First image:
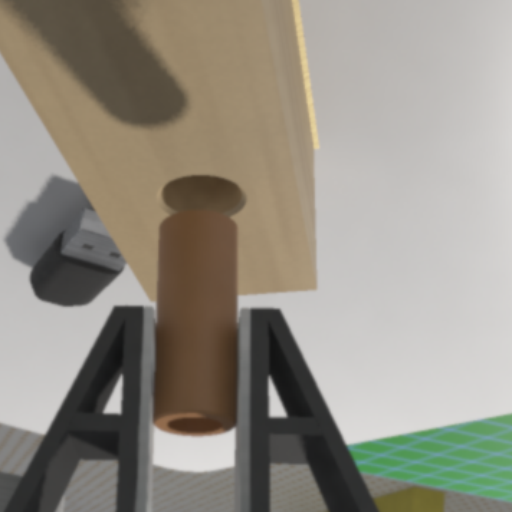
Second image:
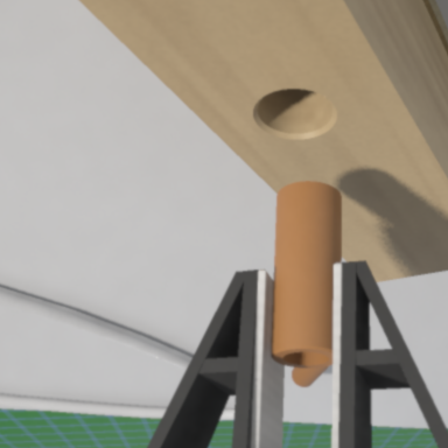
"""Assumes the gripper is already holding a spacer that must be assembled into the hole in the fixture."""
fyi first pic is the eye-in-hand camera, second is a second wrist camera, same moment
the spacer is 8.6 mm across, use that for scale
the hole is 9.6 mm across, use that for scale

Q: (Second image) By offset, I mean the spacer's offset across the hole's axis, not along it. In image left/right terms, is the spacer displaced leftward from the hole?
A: No

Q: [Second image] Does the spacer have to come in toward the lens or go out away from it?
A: in

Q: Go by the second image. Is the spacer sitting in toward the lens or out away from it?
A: out
